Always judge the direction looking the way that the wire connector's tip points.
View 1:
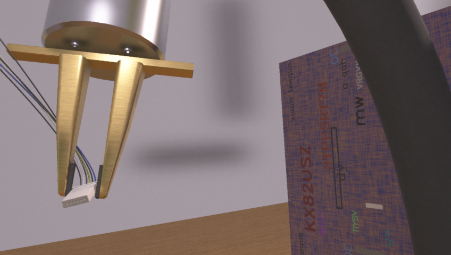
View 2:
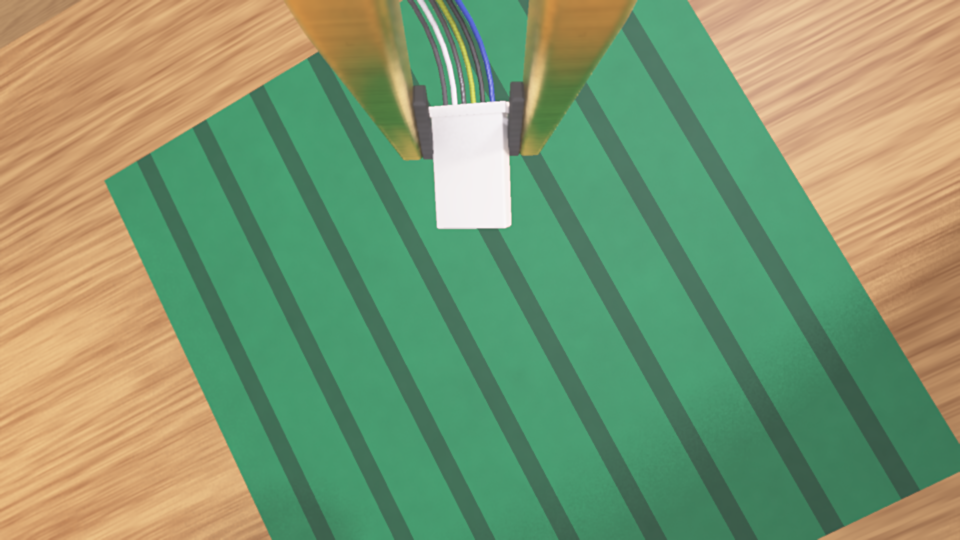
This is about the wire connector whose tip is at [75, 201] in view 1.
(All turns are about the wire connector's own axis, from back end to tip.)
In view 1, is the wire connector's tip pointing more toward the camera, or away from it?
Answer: Toward

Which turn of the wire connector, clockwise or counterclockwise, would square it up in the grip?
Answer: Counterclockwise

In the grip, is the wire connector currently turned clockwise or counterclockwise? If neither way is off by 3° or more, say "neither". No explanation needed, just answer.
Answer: Clockwise
